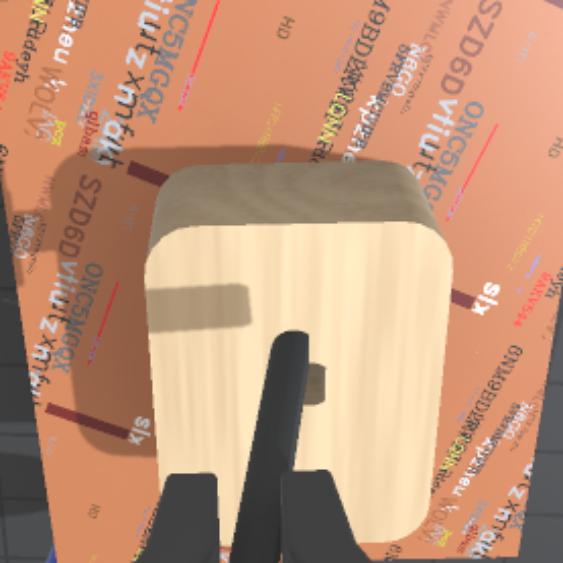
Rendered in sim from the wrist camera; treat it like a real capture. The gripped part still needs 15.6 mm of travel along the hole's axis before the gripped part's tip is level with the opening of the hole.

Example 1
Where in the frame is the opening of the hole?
(310, 384)
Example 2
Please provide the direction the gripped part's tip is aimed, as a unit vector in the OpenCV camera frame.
[0.13, -0.68, 0.72]
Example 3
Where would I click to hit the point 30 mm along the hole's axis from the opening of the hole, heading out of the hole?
(321, 467)
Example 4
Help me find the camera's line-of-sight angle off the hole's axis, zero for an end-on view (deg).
28
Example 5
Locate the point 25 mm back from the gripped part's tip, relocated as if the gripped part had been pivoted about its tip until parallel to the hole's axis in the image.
(303, 421)
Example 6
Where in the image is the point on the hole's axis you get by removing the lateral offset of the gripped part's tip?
(315, 425)
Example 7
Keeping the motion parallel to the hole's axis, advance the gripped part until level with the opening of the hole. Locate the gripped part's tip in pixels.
(291, 311)
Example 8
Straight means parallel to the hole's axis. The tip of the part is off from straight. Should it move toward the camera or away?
away
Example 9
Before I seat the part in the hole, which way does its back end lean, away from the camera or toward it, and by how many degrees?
Away from the camera, by 6 degrees.
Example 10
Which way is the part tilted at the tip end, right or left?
Right
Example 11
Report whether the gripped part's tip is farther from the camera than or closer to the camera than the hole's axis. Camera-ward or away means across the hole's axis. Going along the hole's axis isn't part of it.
Closer
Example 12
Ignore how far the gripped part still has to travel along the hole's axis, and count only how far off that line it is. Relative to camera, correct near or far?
Far
